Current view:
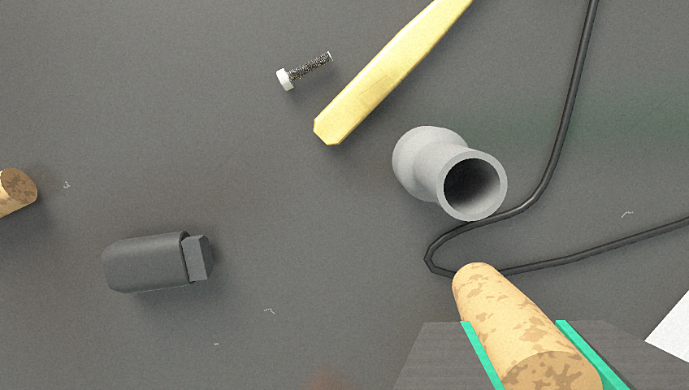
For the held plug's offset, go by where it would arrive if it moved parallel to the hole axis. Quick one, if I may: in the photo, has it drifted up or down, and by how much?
Down, 23.3 mm

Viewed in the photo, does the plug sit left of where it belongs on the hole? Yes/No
Yes

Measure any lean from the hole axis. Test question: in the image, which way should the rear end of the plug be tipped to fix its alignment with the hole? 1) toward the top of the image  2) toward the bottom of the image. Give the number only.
1

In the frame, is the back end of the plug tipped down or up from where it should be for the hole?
down
